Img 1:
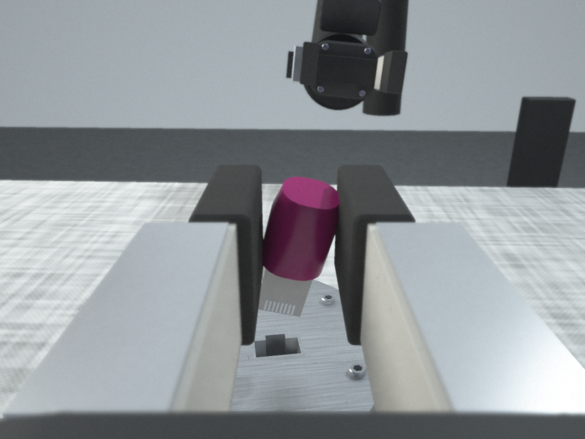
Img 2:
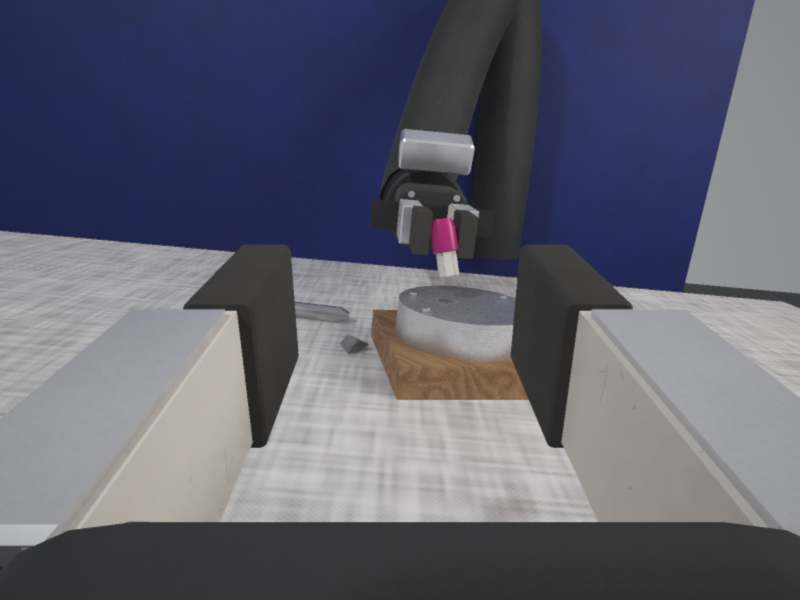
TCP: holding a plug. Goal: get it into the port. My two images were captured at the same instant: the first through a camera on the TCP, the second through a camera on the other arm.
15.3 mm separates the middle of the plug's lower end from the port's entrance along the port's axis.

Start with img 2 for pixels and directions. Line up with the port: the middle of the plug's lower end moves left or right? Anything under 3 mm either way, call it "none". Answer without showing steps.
none
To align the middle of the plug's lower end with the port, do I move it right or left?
Right
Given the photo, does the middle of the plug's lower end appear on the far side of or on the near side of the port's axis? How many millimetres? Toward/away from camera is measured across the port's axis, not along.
2.3 mm to the far side
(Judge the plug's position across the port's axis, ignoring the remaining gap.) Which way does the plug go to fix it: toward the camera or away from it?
Toward the camera, 2.3 mm.
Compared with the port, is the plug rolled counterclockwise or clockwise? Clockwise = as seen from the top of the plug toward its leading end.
Clockwise
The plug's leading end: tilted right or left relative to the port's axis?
Right
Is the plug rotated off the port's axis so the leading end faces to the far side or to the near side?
Near side
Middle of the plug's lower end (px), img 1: (278, 304)
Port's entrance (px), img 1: (277, 347)
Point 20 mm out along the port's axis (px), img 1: (276, 283)
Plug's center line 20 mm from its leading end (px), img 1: (295, 245)
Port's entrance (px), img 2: (447, 300)
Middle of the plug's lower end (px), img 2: (449, 275)
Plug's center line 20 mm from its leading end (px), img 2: (444, 243)
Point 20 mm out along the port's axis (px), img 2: (451, 269)
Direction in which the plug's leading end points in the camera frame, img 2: [0.14, 0.99, 0.07]
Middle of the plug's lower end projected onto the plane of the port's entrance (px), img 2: (446, 299)
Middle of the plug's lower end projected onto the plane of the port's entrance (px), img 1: (278, 352)
